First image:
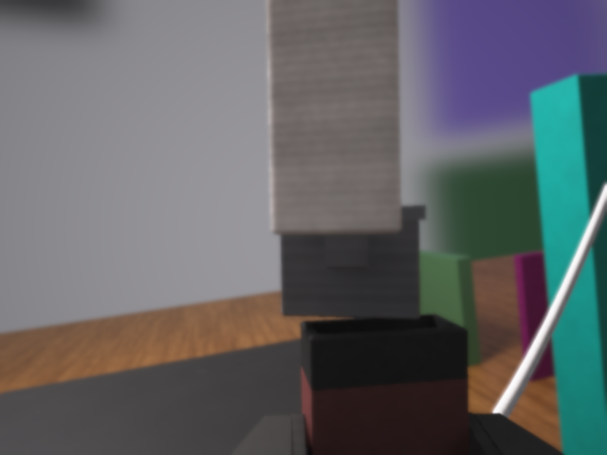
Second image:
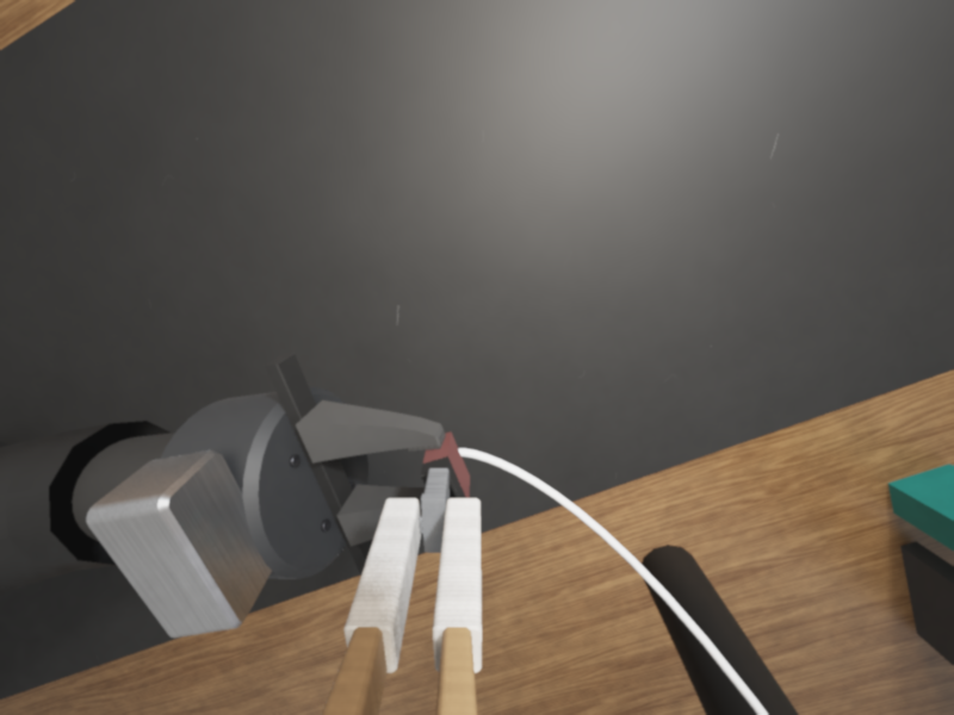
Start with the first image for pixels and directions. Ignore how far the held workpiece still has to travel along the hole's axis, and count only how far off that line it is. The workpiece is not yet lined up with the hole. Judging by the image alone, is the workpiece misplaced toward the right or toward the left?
Toward the left
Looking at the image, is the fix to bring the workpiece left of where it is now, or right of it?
The fix is to bring it right.
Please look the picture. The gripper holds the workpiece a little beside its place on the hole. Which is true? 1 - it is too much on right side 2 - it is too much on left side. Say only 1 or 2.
2
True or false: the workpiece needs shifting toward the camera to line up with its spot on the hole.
False
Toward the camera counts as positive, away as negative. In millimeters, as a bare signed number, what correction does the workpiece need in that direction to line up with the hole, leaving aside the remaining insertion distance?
-1.3
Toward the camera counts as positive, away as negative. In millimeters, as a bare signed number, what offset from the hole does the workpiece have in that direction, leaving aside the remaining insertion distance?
1.3
